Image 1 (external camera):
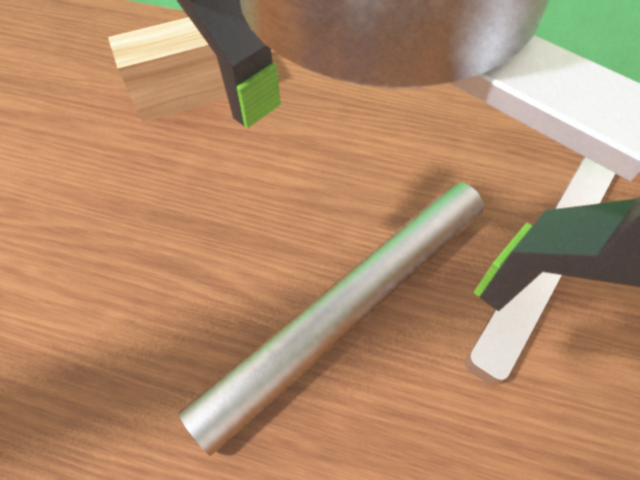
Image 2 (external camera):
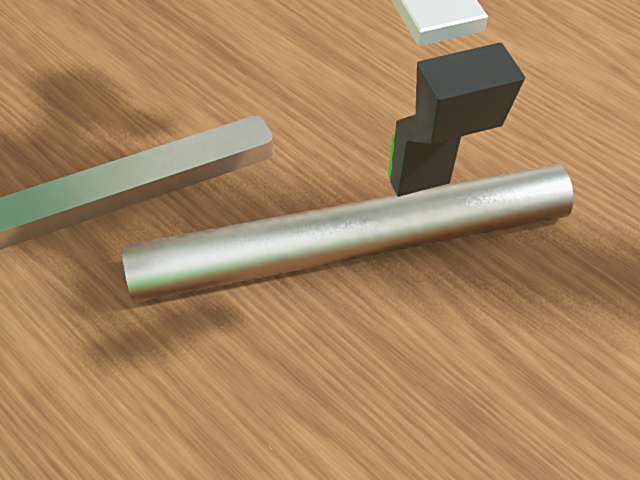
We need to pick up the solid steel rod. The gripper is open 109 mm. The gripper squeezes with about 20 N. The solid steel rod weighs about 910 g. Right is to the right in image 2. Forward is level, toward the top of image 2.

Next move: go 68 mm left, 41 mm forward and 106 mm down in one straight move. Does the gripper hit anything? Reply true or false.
true
